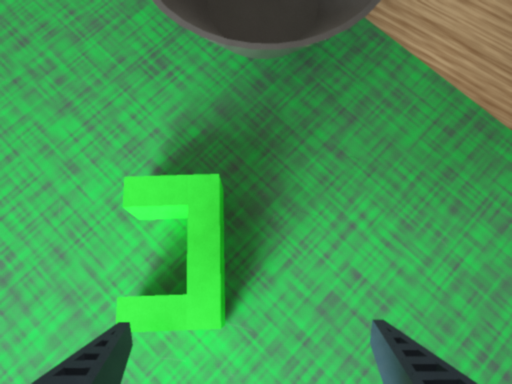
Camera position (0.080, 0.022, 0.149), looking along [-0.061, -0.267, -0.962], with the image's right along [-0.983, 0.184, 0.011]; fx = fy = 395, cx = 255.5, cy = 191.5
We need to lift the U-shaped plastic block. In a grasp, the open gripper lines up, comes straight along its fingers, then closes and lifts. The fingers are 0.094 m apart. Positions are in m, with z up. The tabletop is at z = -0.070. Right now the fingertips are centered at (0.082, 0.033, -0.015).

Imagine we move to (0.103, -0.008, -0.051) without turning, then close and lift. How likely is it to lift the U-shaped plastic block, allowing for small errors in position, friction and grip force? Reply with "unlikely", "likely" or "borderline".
likely
